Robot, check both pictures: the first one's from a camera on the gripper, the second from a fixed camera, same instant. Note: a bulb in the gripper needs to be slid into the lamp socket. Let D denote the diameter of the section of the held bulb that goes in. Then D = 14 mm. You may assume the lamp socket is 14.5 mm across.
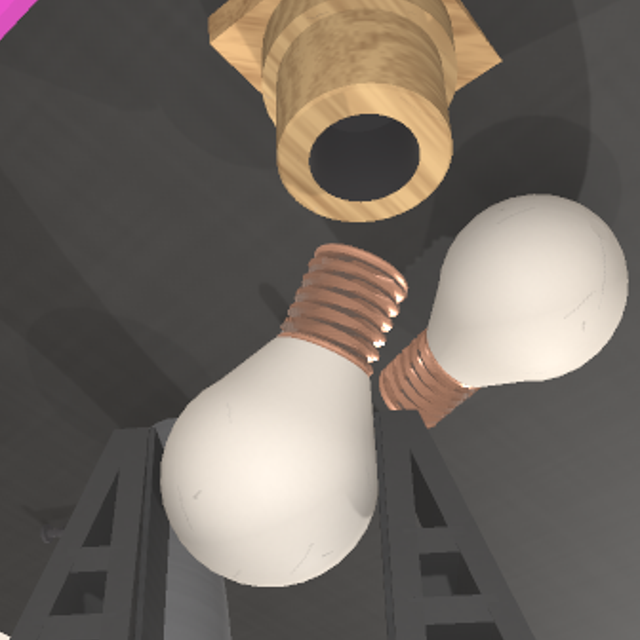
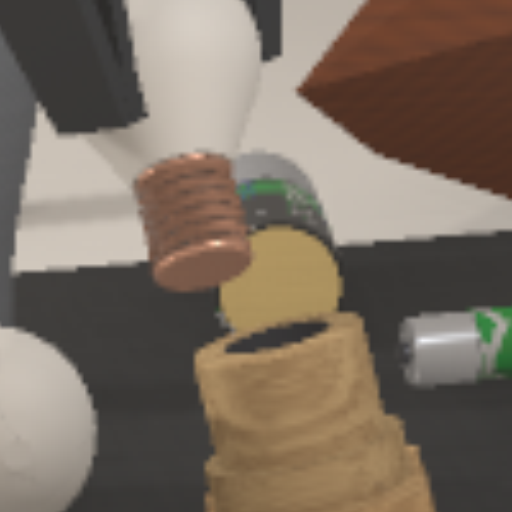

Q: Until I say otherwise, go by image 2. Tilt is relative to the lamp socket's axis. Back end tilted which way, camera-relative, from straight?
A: Away from the camera.
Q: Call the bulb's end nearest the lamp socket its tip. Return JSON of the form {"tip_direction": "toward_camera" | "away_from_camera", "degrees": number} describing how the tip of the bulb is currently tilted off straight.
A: {"tip_direction": "toward_camera", "degrees": 33}
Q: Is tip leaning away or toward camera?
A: toward
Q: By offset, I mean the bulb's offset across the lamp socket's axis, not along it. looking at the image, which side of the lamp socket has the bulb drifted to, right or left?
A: left
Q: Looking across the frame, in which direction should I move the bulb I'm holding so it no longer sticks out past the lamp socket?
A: To the right.
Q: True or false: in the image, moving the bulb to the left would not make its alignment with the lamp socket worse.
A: False
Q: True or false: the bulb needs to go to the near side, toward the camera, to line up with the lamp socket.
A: True
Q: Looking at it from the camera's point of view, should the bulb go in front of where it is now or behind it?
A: front
